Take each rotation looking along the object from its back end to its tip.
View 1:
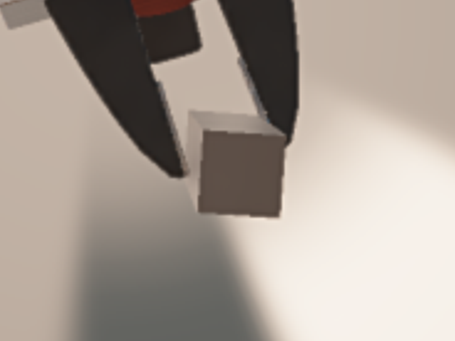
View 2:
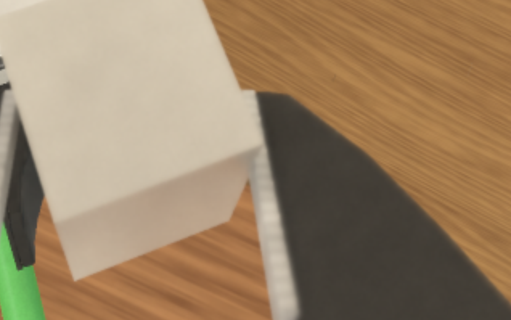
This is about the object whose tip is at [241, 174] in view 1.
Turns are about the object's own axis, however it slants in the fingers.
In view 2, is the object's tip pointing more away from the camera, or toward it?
Away

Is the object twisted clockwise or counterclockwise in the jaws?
Counterclockwise
